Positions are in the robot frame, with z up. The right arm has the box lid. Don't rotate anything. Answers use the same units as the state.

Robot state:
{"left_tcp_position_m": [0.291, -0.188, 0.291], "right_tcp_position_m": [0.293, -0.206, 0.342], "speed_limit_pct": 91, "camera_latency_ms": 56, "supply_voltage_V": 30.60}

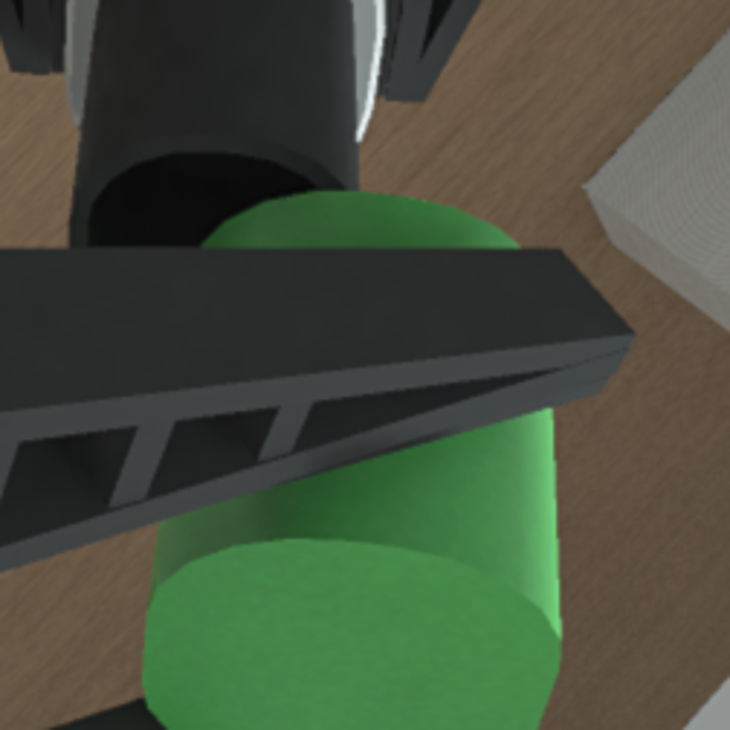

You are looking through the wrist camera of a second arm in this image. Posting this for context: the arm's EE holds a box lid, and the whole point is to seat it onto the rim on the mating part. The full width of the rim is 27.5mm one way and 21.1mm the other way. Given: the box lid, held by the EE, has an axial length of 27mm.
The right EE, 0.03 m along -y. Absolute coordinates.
[0.293, -0.236, 0.342]
